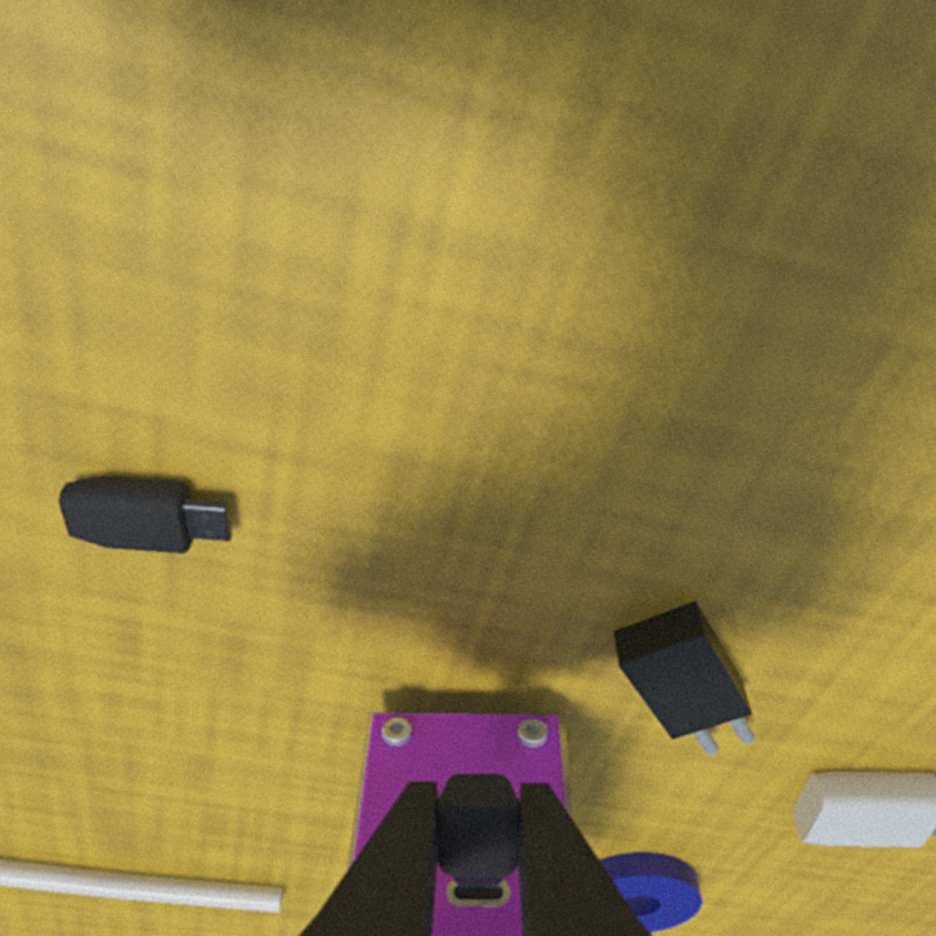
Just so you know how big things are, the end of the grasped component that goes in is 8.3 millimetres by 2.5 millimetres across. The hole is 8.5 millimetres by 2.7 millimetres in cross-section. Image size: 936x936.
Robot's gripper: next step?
It's lined up and straight, so push it straight in.
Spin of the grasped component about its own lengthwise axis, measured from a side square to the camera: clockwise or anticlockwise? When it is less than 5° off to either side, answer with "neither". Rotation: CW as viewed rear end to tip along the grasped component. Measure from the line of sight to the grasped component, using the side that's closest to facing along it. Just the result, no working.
neither
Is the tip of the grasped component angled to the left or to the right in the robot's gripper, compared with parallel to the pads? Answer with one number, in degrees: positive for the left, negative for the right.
-0.2
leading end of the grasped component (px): (478, 878)
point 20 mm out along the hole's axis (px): (479, 829)
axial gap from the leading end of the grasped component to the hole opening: 0.48 cm
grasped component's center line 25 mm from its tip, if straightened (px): (478, 794)
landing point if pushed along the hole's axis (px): (477, 891)
